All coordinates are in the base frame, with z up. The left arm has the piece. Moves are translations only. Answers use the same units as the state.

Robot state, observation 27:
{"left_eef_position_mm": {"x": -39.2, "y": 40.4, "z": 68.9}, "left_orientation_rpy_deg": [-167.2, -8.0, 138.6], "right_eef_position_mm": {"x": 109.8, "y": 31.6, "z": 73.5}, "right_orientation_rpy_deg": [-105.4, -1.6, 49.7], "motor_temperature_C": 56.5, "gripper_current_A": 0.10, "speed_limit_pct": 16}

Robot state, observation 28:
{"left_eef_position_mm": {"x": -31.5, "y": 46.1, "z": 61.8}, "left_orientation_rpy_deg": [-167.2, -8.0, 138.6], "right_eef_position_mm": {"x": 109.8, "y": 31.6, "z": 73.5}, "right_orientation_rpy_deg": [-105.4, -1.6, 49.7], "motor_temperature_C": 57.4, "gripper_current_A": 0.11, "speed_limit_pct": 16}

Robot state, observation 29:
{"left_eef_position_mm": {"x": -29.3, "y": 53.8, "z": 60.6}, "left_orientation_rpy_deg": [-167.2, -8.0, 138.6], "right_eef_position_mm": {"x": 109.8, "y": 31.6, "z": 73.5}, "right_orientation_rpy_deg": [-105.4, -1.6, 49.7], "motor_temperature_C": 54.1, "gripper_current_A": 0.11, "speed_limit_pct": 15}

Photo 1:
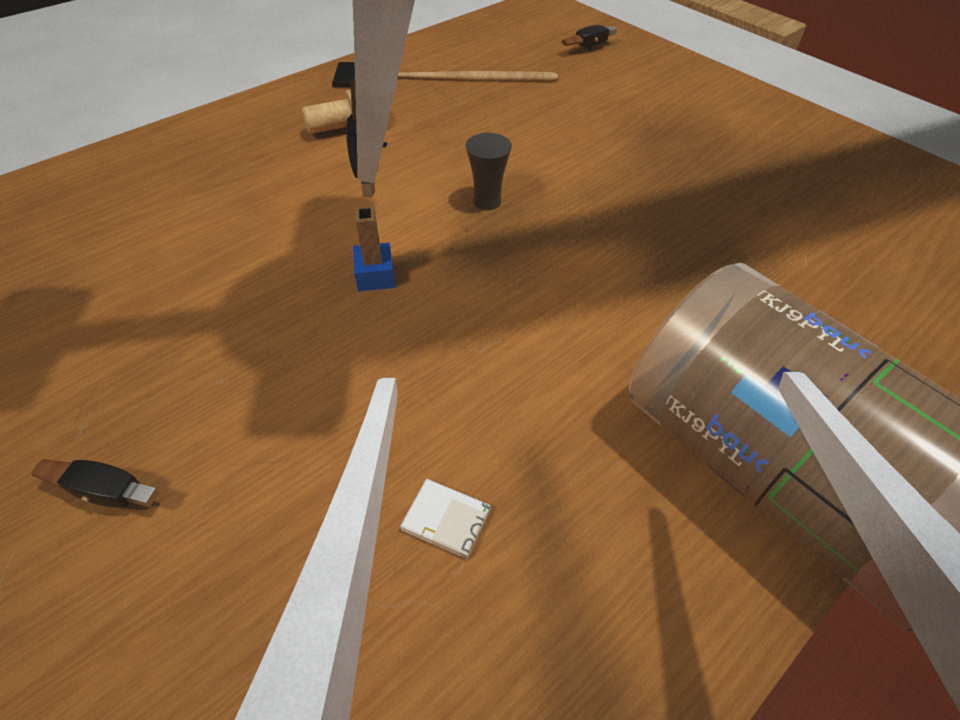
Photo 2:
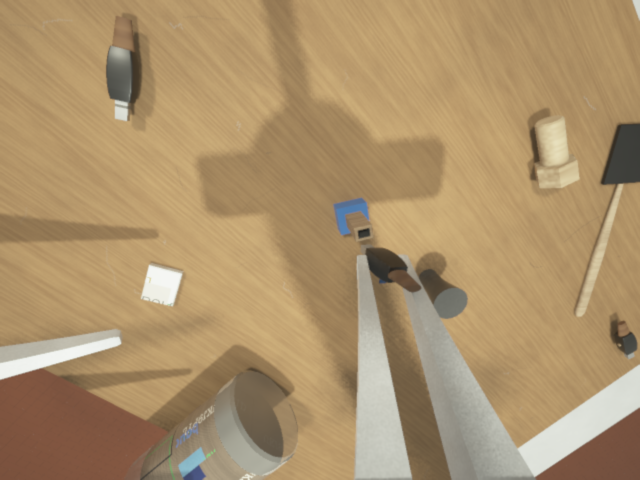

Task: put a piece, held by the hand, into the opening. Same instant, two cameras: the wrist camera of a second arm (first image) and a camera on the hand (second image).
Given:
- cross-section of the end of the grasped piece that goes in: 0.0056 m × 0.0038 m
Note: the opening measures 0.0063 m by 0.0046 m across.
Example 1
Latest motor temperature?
54.1 C
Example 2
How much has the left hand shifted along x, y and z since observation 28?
{"x": 2.2, "y": 7.7, "z": -1.2}
